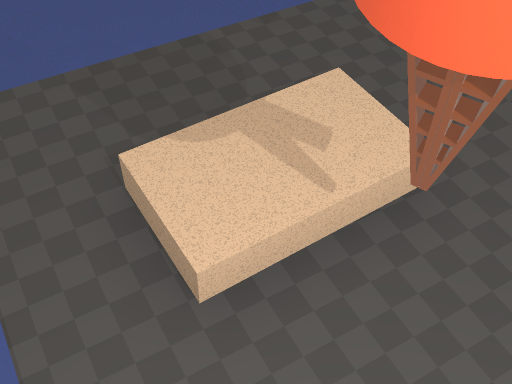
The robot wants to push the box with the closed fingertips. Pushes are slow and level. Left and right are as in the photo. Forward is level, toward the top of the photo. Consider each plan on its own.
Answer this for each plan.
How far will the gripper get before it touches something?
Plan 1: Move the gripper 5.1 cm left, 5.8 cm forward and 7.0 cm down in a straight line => About 8.7 cm
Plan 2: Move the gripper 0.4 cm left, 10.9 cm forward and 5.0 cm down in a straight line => All the way
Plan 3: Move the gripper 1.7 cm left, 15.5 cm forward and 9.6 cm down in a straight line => About 11.2 cm
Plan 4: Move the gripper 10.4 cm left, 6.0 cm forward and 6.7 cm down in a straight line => About 12.1 cm
